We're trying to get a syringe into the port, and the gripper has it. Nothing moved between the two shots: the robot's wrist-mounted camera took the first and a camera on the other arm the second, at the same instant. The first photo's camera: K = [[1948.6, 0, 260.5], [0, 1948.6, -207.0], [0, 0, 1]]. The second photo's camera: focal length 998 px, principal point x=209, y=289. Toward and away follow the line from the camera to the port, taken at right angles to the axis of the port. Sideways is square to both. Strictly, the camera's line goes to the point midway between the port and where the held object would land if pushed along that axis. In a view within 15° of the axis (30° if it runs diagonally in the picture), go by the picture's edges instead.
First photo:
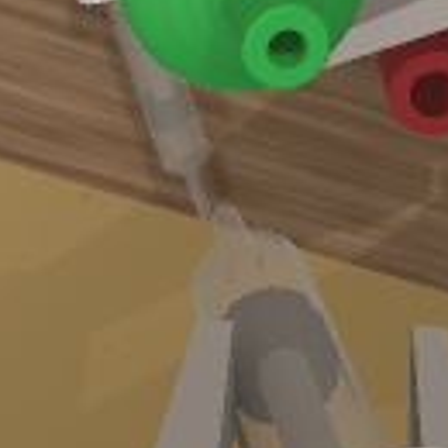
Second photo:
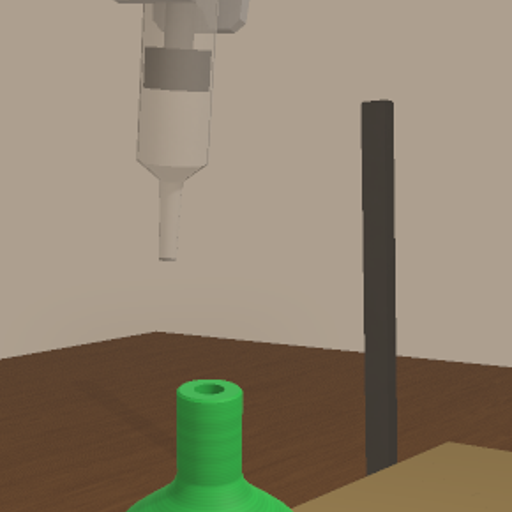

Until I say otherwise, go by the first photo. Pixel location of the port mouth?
x=287, y=49

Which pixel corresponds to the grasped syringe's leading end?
x=225, y=217

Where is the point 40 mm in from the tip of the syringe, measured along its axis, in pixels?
x=299, y=415

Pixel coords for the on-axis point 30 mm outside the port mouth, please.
x=352, y=167

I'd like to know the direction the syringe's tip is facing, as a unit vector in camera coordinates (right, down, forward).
[-0.17, -0.20, 0.97]

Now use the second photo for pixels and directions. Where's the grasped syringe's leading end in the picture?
x=167, y=259

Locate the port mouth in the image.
x=209, y=389

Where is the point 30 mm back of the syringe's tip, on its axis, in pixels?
x=177, y=66

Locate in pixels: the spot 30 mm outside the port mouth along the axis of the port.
x=208, y=190

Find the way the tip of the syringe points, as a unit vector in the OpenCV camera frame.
[-0.06, 0.97, 0.24]

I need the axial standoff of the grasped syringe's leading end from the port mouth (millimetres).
17.0 mm

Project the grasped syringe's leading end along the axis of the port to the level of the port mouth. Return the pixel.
x=168, y=361

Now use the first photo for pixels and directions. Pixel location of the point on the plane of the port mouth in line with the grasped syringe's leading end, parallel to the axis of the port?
x=198, y=147

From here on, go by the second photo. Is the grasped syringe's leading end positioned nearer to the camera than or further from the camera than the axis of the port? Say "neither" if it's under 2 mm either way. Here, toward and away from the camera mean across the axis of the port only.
further

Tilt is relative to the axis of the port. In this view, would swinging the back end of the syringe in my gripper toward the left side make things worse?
No

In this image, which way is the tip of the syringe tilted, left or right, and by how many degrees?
Left, 4 degrees
